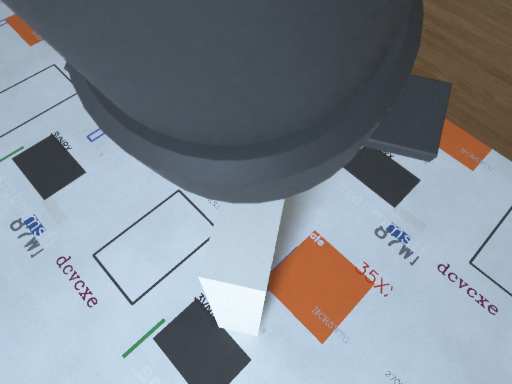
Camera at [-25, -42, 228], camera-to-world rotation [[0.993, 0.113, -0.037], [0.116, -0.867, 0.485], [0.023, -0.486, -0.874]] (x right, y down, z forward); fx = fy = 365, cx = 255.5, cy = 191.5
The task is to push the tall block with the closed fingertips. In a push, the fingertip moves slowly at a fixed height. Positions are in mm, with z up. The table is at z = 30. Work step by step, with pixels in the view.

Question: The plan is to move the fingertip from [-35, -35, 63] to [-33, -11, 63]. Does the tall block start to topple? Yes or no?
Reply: Center of mass: [246, 269]
Path: [224, 374] to [238, 311]
The push is 33 mm up, and the edge of the base is 19 mm past the center of mass.
Tipping takes table friction over about 0.6, and most tables have less.
Answer: No
